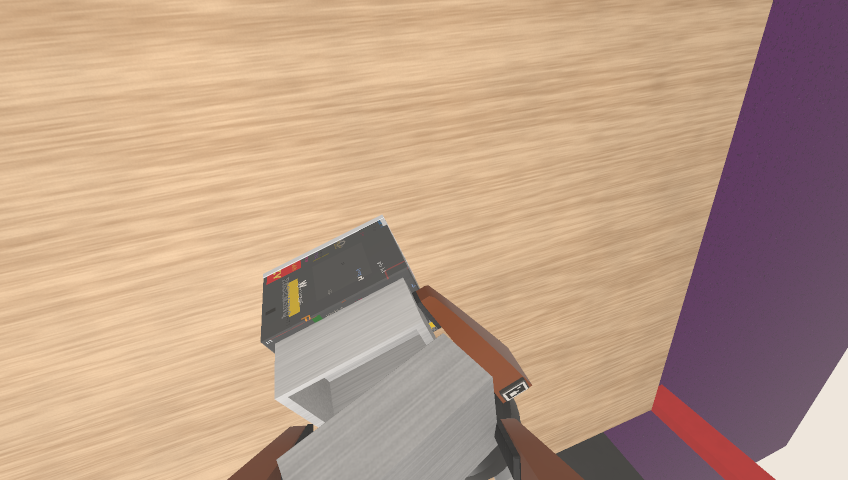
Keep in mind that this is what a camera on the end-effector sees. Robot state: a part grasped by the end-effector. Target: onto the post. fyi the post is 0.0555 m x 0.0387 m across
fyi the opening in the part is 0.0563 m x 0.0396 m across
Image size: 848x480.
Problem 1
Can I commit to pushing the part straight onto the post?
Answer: No. Tilt the part's tail end 17 degrees to the left and 6 degrees away from the viewer, pivoting on its leading end. Twist it 11 degrees anticlockwise, as seen from its tail end. Move the part 0.9 mm to the left and 3.6 mm toward the viewer. Then push it straight on.
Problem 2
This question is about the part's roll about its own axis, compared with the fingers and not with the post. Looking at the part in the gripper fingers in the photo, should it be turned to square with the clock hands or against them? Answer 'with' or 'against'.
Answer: with
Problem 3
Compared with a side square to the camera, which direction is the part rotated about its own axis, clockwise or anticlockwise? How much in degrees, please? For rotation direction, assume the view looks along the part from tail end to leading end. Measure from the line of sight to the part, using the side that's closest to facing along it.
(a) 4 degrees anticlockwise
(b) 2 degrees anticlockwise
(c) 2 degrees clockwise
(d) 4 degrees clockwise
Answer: d
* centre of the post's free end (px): (373, 383)
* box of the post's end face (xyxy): [274, 320, 451, 436]
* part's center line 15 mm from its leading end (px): (410, 458)
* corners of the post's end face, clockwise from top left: (274, 399), (422, 320), (451, 370), (331, 436)
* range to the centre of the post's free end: 13.7 cm
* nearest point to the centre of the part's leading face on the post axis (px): (382, 418)
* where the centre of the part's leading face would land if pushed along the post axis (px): (376, 387)
